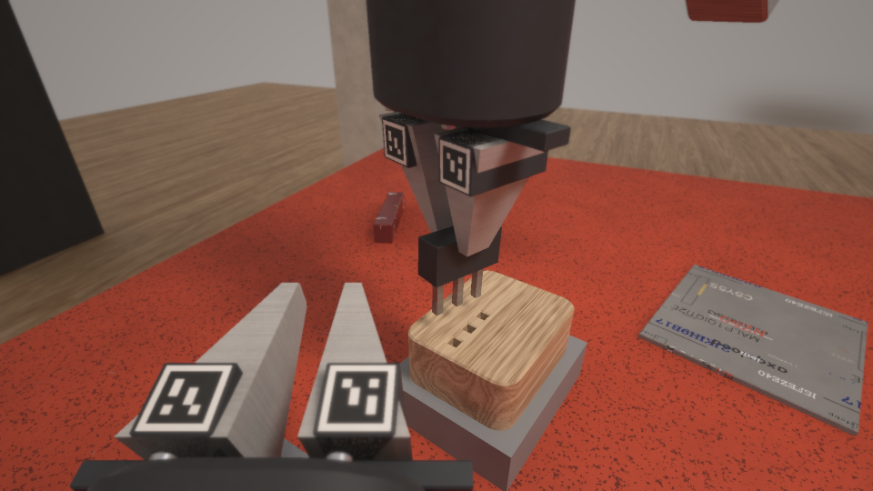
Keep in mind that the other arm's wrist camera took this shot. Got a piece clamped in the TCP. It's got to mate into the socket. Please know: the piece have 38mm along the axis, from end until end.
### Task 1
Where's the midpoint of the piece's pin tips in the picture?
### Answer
(457, 303)
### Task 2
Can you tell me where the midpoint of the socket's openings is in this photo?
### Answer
(469, 327)
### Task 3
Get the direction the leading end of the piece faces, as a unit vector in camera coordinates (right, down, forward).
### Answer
[-0.03, 0.89, 0.46]
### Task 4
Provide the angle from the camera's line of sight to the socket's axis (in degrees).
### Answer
50
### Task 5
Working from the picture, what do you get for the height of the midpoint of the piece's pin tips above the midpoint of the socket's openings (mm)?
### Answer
8.9
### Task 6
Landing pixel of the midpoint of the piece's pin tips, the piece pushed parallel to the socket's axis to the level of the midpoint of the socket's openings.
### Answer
(456, 318)
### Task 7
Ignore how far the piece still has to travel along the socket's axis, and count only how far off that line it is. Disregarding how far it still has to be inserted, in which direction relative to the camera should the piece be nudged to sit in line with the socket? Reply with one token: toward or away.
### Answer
toward
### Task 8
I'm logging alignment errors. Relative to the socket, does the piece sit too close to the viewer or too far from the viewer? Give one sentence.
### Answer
It sits too far from the viewer.
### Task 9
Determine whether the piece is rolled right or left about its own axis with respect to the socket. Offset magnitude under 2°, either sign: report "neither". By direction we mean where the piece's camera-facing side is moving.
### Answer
Left
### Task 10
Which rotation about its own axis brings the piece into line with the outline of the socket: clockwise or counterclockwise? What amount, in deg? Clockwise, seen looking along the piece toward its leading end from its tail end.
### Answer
15° counterclockwise
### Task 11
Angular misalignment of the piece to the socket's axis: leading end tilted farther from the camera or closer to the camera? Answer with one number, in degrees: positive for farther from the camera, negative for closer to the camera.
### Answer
-2
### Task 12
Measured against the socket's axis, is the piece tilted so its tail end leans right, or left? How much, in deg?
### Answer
1° right
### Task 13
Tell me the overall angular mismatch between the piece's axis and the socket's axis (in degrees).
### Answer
2
